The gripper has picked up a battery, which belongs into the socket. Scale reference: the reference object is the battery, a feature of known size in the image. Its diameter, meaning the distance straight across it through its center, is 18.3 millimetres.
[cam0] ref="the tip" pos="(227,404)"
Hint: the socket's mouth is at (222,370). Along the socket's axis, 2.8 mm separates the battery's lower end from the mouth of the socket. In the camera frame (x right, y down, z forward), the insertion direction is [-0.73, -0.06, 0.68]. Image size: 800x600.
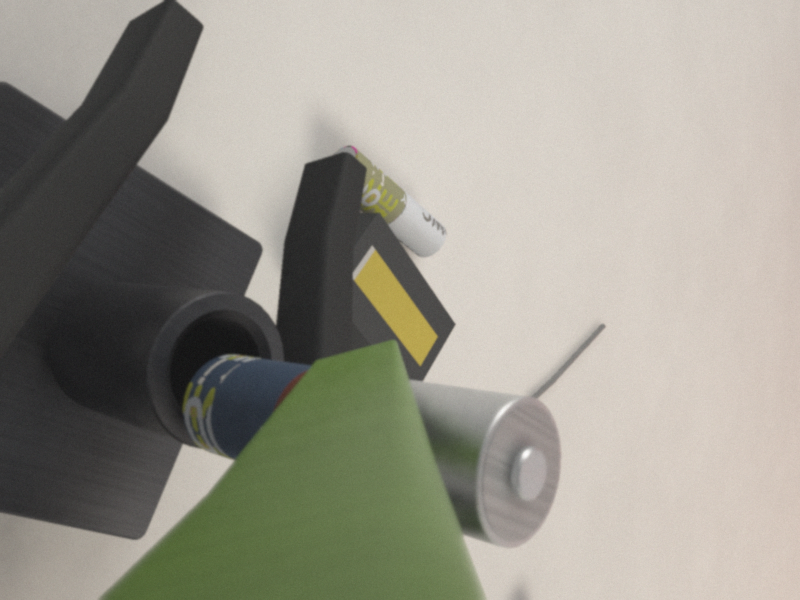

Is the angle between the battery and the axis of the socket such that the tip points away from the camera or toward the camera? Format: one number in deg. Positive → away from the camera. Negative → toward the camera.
1

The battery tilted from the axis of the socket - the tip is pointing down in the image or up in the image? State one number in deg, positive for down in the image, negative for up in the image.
2

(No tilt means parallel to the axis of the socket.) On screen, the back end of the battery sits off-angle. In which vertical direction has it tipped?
Up
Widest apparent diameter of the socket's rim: 106 px
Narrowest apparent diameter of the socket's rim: 88 px
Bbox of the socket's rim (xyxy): [174, 318, 264, 422]
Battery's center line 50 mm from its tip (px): (430,450)
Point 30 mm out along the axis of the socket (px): (328,394)
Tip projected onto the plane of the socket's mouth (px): (218,401)
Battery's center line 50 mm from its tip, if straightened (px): (434,461)
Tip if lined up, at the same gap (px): (230,372)
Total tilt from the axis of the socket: 2°
